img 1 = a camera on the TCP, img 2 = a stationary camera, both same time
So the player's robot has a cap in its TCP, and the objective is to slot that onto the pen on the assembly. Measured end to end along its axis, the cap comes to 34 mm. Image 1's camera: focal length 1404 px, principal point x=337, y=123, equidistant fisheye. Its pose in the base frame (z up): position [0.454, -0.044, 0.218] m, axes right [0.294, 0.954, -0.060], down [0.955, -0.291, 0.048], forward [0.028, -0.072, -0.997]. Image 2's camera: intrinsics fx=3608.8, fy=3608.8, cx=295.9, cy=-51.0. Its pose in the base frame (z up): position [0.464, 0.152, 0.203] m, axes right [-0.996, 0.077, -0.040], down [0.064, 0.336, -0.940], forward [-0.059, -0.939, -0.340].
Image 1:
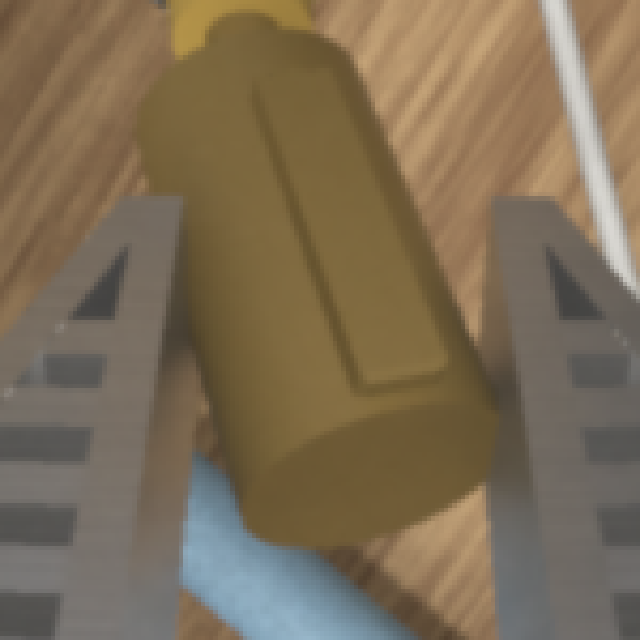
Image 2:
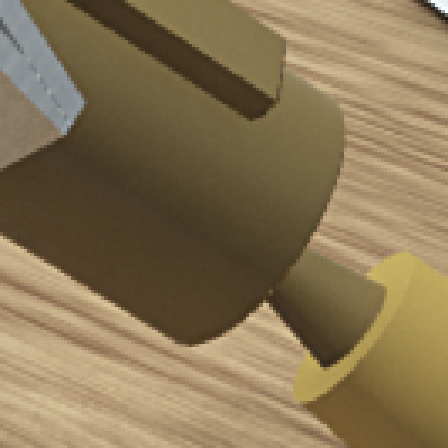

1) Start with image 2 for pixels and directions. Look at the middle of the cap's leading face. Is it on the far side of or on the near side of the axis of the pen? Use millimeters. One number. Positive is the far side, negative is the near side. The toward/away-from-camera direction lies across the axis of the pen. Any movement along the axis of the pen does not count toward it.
-0.8

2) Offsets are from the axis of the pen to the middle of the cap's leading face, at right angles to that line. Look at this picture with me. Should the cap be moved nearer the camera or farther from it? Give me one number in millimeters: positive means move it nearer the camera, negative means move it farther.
-0.8 mm

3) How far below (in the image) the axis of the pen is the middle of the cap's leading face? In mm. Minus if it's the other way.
-1.5

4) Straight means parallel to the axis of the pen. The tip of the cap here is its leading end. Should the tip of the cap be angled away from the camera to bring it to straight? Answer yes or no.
no
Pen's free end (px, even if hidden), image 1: x=248, y=97
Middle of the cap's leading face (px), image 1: x=249, y=111
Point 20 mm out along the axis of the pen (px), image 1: x=266, y=303
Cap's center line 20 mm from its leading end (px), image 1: x=320, y=316
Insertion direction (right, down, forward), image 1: [-0.11, -0.75, 0.65]
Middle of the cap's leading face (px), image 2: x=254, y=220
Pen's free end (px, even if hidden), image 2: x=274, y=265
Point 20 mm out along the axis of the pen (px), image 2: x=31, y=76
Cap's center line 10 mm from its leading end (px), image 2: x=131, y=141
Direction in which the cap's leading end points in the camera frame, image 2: [0.77, 0.52, 0.37]
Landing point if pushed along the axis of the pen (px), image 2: x=291, y=248
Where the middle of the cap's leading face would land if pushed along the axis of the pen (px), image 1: x=246, y=83

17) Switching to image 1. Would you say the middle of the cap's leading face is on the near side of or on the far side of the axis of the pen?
Near side

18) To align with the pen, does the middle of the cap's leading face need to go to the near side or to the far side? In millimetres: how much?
1.7 mm to the far side
